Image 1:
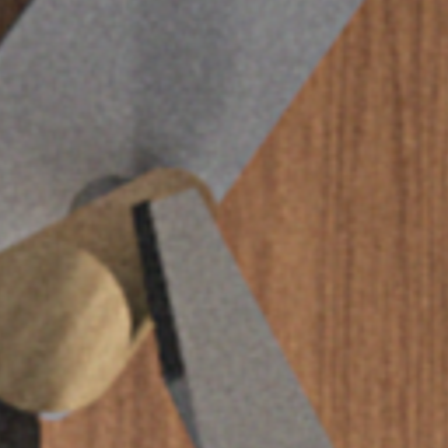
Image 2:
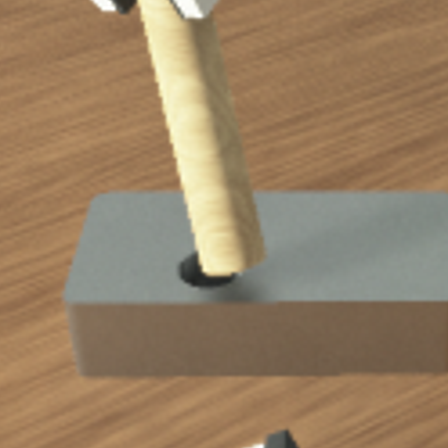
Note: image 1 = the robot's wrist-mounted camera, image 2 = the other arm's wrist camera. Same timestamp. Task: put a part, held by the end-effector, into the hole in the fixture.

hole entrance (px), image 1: (112, 221)
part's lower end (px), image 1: (171, 214)
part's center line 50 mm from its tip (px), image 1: (116, 262)
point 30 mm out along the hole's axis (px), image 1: (144, 254)
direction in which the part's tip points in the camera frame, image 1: [0.21, 0.00, 0.98]
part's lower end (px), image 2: (234, 261)
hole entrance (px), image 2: (210, 268)
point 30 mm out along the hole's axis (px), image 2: (200, 167)
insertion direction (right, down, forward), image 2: [-0.02, 0.81, 0.58]
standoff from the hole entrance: 6.6 mm
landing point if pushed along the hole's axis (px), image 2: (236, 282)
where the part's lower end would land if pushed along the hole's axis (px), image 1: (163, 208)
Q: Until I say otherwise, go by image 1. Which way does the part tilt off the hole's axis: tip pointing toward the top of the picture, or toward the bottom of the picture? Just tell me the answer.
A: down
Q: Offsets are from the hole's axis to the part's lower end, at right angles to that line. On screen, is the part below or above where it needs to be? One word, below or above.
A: above
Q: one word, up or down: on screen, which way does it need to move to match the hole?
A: down
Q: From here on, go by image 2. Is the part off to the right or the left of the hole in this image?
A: The right
